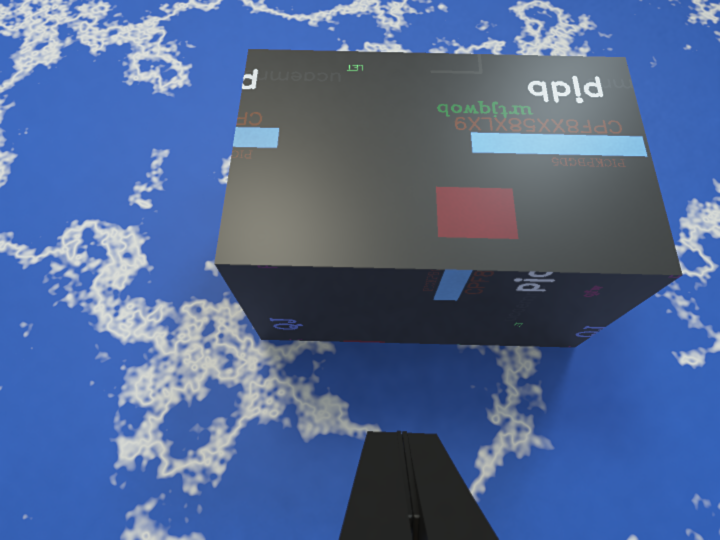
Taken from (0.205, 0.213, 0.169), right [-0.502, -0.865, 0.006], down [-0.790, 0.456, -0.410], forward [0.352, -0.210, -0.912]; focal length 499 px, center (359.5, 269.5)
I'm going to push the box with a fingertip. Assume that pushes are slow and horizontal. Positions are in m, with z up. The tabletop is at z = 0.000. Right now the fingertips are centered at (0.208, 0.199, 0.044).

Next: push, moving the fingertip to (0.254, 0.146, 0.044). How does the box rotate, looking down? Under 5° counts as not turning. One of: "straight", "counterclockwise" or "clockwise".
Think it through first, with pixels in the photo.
The push goes from (400, 446) to (472, 207).
In the photo, it goes mostly up.
The center of mass is at (426, 211). Projected to the push's height, it's at (431, 189).
The push's line passes right of the center of mass.
Pushing up, right of the center of mass, turns it counterclockwise.
Answer: counterclockwise

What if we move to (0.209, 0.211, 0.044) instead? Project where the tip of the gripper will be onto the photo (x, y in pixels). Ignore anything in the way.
(353, 470)

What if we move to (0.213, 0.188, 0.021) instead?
(418, 416)

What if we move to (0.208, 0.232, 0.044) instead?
(275, 525)
